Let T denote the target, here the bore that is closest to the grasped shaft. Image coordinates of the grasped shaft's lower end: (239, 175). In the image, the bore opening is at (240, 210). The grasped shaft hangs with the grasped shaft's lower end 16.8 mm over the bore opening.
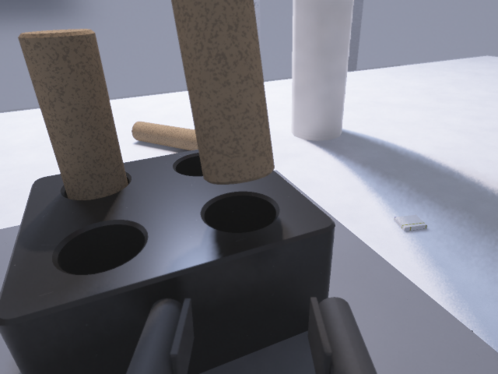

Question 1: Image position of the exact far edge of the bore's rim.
(239, 192)
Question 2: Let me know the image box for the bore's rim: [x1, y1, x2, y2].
[204, 192, 276, 230]
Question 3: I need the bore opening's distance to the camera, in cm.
15.0 cm
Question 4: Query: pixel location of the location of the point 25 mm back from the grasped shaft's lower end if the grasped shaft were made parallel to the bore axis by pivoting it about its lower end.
(236, 114)
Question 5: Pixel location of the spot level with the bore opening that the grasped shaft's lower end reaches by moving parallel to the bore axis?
(241, 210)
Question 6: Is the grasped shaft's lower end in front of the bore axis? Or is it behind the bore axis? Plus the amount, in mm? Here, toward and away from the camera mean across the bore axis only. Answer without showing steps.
0.6 mm in front
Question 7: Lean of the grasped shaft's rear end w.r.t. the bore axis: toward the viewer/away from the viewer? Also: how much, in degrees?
12° away
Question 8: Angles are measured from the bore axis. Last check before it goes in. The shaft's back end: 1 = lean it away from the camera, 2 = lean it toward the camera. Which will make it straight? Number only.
2
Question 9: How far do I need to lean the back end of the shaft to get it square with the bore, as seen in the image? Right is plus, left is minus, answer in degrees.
6°
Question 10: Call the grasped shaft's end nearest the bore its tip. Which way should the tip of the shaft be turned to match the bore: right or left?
Left
